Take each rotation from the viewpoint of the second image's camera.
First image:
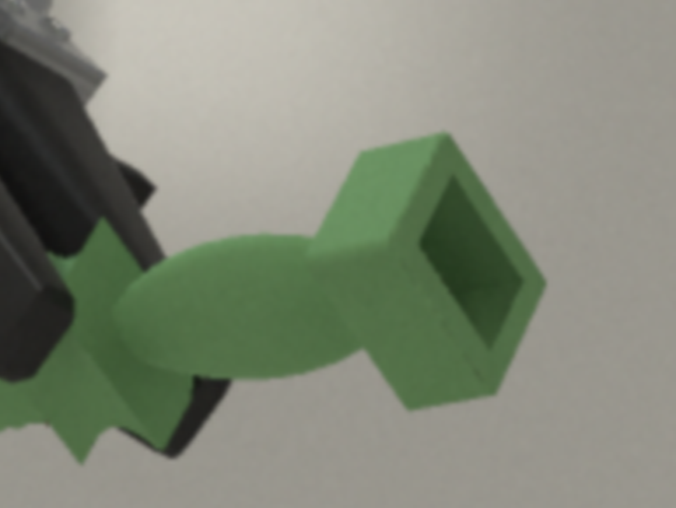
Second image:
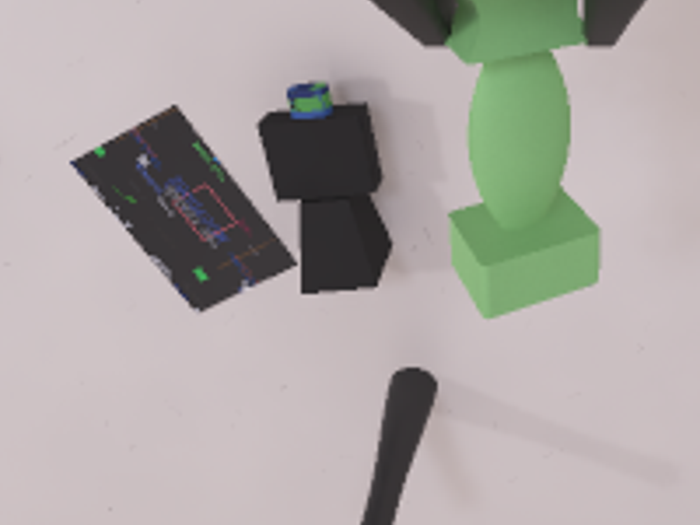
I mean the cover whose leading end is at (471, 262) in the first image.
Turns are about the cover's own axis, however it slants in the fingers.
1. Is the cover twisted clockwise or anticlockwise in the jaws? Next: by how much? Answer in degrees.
27° anticlockwise

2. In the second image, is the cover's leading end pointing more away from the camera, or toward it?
away

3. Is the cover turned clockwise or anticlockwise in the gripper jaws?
anticlockwise
